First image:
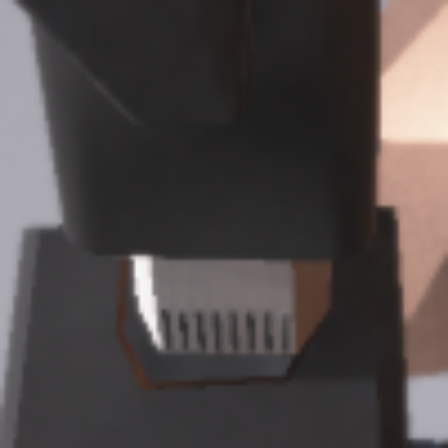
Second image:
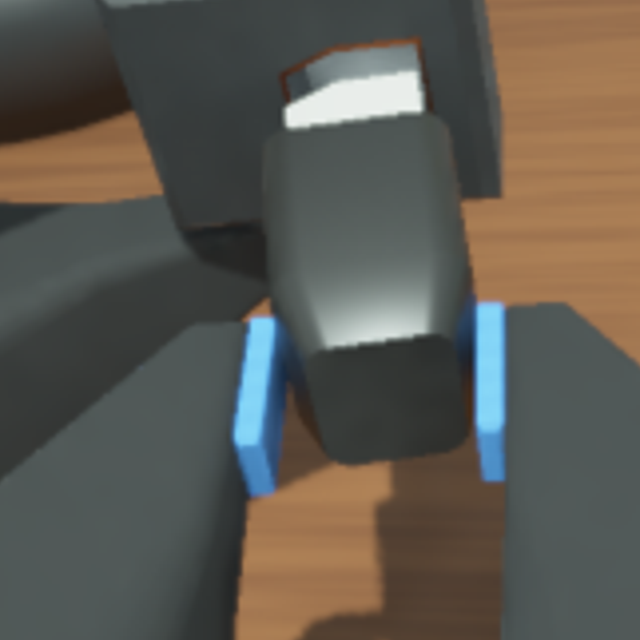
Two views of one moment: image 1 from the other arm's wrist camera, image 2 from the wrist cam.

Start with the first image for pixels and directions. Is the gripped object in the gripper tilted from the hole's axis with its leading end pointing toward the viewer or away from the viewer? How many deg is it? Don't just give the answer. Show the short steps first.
If it were straight, the gripped object would be seen about 45° from end-on
It's seen about 51° from end-on
Its rear end leans 51 - 45 = 6° away from the viewer, so its leading end points toward the viewer
Answer: Toward, 6 degrees
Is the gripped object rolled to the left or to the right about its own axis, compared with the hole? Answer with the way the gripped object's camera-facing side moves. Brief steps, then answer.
Across its leading end, its midline runs from (141, 297) to (329, 301)
Matched to the hole, that would run from (140, 299) to (329, 298)
So it's rolled about 3° to the left
Answer: Left
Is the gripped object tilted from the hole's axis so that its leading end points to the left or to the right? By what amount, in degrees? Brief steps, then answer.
Leading end at (235, 299)
10 mm back along its center line: (226, 181)
If it were straight, that would be at (216, 193)
The difference has a component of 12.5 px to the right
At about 15.01 px/mm, that's 12.5 / 15.01 = 0.8 mm
Its rear end leans asin(0.8 / 10) = 5° that way, so its leading end points to the left
Answer: Left, 5 degrees
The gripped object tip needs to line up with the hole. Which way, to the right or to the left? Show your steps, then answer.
Leading end at (235, 299), hole at (218, 313)
Gap along the axis ≈ 1.8 mm
Pushed straight in, it lands at (238, 316)
Its miss has a component of 19.0 px to the right
Scale that way ≈ 13.89 px/mm
Offset = 19.0 / 13.89 = 1.4 mm
Answer: Left
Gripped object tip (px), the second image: (359, 137)
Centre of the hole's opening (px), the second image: (361, 112)
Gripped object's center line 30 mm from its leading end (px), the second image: (385, 367)
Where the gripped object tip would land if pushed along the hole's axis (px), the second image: (360, 125)
